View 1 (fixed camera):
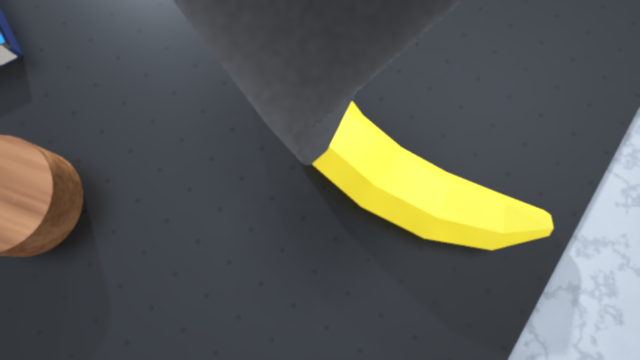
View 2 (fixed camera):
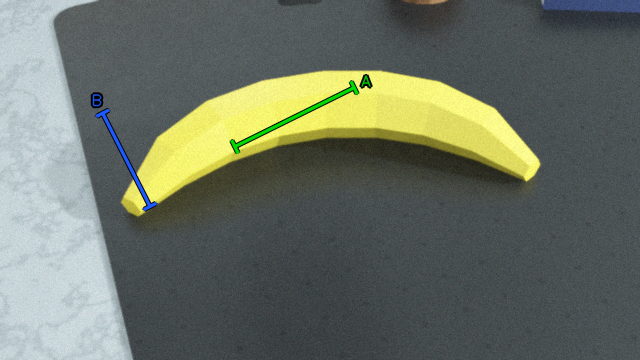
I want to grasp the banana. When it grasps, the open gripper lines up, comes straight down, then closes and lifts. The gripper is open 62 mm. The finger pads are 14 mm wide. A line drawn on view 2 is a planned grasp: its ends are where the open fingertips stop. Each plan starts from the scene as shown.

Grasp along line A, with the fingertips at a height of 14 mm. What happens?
A finger hits the banana on the way in.

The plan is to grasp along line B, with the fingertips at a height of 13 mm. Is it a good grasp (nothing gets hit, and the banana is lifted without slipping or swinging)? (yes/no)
no

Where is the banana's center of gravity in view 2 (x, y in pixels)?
[325, 122]
